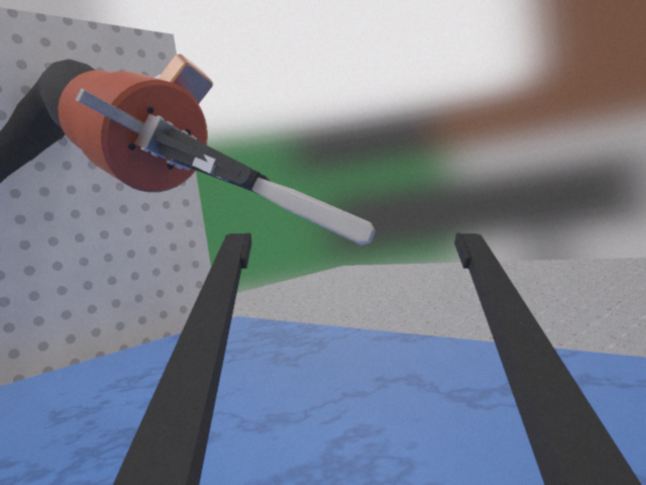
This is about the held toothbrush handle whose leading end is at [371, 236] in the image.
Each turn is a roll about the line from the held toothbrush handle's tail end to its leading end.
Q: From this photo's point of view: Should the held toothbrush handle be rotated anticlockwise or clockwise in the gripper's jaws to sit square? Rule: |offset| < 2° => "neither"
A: Clockwise

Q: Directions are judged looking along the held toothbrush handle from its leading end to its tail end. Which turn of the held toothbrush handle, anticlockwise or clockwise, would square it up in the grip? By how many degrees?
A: Clockwise, 8°
